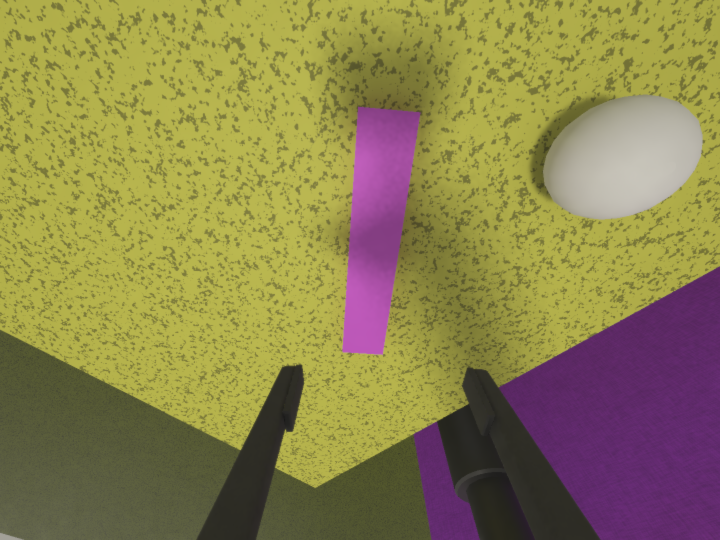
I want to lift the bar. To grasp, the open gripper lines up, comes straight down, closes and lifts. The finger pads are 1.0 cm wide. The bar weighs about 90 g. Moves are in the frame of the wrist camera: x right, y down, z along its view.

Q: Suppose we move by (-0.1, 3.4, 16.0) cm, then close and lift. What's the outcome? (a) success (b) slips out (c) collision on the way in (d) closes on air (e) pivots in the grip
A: a

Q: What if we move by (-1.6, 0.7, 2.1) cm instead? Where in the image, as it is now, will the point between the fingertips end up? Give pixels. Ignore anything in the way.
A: (344, 372)

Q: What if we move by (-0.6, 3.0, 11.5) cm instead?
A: (363, 356)
